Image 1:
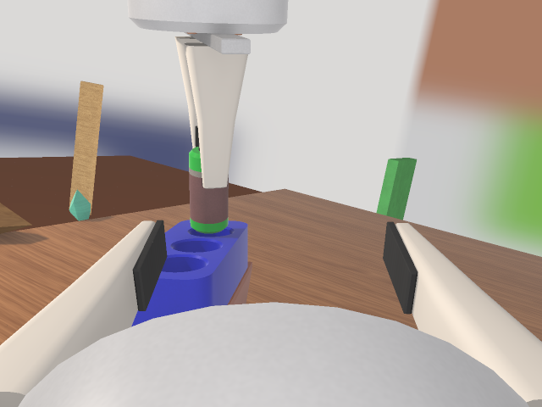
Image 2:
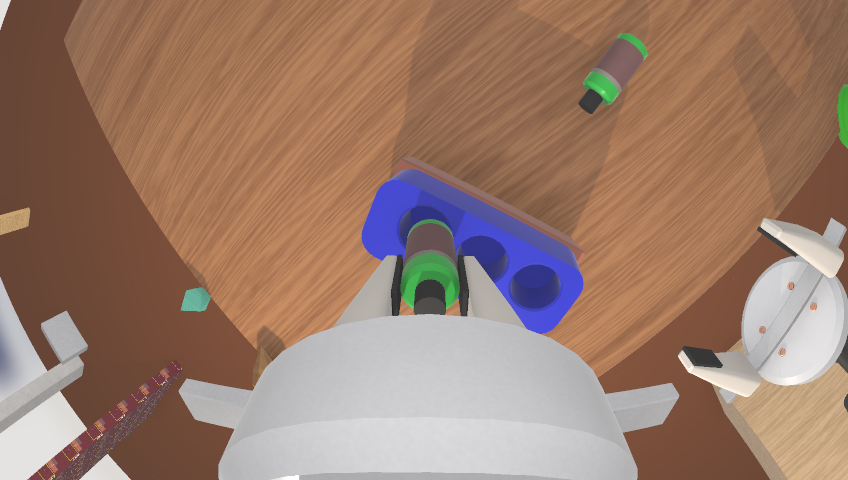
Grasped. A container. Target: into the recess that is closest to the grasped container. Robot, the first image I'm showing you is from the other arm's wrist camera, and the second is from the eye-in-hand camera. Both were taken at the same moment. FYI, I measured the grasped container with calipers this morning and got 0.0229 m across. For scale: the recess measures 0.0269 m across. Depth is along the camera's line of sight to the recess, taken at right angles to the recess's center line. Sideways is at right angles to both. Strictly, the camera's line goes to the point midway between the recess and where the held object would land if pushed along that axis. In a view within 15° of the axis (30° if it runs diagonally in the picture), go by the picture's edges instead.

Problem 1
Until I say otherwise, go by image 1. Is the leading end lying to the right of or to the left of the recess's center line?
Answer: left
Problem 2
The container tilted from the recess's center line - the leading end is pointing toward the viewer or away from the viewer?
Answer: away
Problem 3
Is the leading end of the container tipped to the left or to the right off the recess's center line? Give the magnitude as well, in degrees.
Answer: 0°
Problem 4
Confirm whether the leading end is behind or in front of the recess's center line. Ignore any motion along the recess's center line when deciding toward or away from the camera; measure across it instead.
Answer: in front
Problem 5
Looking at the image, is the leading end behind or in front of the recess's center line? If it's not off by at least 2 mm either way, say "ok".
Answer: in front
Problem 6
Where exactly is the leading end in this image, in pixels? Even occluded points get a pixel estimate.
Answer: (209, 226)
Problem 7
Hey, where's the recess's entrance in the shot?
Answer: (211, 230)
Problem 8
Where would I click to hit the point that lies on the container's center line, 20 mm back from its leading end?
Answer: (209, 196)
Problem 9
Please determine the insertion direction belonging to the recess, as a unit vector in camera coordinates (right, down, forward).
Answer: [-0.01, 0.98, 0.18]
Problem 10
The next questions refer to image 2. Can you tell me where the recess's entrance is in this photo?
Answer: (423, 232)
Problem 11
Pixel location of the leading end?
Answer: (430, 239)
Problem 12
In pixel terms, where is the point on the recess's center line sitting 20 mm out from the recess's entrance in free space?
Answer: (414, 247)
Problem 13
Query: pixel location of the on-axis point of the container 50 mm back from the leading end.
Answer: (430, 293)
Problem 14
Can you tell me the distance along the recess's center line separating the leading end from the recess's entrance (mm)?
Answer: 4 mm
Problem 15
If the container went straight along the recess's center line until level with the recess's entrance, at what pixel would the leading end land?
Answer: (431, 236)
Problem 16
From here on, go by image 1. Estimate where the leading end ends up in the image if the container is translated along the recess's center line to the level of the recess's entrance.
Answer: (209, 232)
